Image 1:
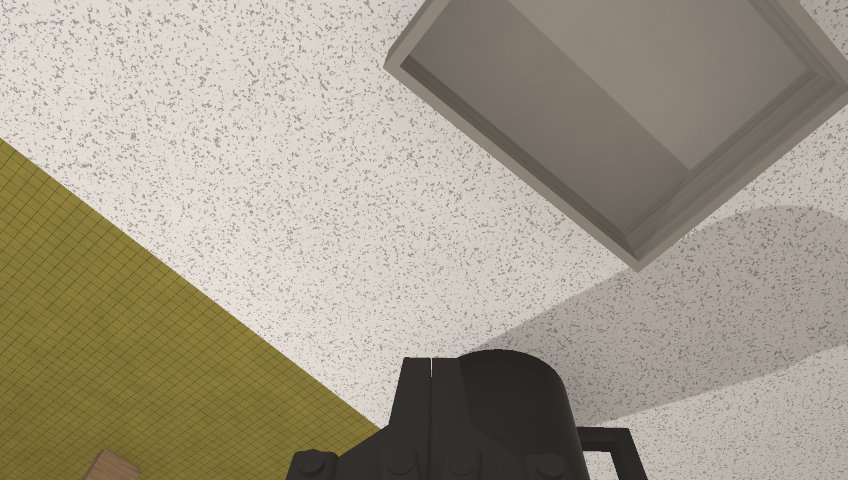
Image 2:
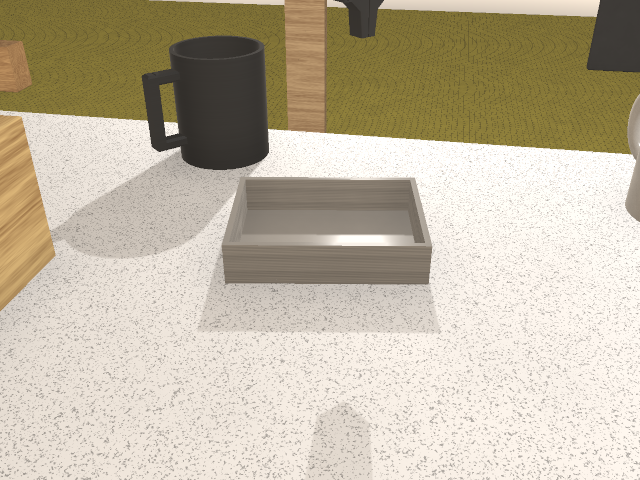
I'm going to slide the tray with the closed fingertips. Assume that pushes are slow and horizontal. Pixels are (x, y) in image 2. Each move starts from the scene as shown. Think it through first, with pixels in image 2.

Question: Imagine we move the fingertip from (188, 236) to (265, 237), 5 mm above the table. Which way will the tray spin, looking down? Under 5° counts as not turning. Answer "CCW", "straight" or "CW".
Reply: Center of mass: (327, 232)
The line of the push goes through the center of mass.
That leaves almost no lever to turn it.
Answer: straight

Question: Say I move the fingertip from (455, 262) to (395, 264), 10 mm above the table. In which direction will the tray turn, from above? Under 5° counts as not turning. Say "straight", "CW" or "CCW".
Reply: Center of mass: (327, 232)
Looking along the push, its line passes 44 mm left of the center of mass.
Pushing on the left turns it clockwise.
Answer: CW

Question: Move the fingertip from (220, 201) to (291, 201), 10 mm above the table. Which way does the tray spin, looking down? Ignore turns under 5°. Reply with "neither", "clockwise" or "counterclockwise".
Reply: Center of mass: (327, 232)
Looking along the push, its line passes 47 mm left of the center of mass.
Pushing on the left turns it clockwise.
Answer: clockwise

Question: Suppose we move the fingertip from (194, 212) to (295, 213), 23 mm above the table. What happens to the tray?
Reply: Center of mass: (327, 232)
Looking along the push, its line passes 3 mm left of the center of mass.
That leaves almost no lever to turn it.
Answer: It slides along with almost no turn.

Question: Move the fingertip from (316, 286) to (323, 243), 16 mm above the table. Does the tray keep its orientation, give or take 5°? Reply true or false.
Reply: Center of mass: (327, 232)
The line of the push goes through the center of mass.
That leaves almost no lever to turn it.
Answer: true
